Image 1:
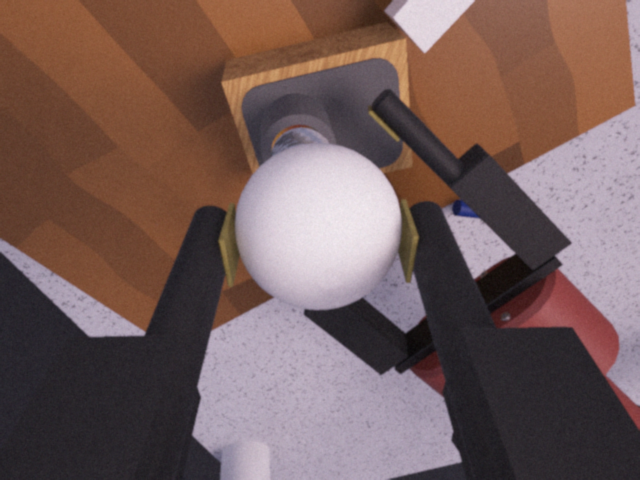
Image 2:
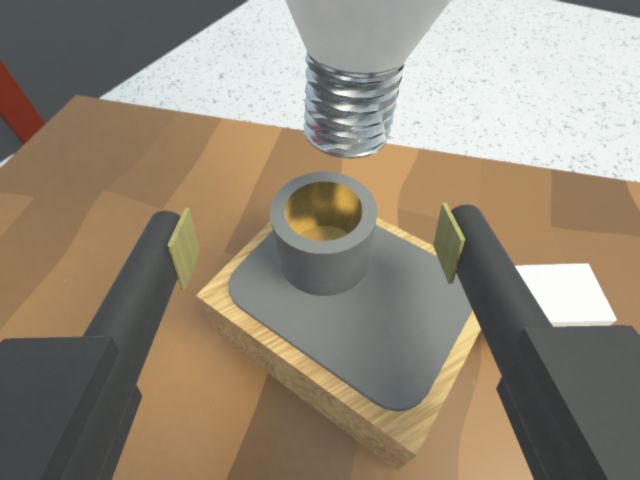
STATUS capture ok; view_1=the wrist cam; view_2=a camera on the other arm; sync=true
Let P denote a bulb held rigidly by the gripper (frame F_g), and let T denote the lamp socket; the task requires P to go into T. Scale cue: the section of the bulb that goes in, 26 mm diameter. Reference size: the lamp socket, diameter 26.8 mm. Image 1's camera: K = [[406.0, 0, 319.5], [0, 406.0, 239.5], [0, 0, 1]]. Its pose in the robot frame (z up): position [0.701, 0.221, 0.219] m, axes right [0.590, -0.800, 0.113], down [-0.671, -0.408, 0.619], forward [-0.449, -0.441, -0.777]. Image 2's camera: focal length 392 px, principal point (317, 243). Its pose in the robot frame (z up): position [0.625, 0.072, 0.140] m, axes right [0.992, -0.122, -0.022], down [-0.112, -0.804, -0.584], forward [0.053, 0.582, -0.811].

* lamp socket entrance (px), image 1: (299, 151)
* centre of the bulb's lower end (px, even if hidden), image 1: (301, 155)
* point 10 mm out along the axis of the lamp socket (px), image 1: (300, 160)
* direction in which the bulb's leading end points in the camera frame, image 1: [-0.13, -0.56, 0.82]
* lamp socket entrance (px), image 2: (323, 209)
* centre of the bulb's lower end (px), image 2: (346, 133)
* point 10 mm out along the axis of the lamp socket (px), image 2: (323, 189)
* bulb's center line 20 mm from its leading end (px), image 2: (354, 68)
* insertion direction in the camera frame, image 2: [0.02, 0.58, 0.81]
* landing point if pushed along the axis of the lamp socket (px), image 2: (343, 192)
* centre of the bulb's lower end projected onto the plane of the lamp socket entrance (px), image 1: (296, 130)
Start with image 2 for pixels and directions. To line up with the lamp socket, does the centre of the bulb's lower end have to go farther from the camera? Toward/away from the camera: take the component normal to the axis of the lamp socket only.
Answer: no
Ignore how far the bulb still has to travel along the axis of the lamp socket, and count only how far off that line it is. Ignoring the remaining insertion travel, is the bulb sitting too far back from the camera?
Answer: Yes.
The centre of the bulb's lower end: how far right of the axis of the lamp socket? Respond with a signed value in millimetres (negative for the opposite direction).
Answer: 6.8
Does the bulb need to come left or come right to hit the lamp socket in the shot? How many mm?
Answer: Left, 6.8 mm
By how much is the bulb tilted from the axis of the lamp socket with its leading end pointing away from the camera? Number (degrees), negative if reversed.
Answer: -2
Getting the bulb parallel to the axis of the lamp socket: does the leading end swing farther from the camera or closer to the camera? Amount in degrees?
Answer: 2° farther
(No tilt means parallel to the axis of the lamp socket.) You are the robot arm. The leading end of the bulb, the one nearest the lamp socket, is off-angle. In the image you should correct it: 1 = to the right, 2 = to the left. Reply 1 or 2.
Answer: 1
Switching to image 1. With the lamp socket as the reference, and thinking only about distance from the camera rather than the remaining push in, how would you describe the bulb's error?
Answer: Closer to the camera than the target
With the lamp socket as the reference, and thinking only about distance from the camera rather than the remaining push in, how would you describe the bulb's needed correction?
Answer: Further from the camera
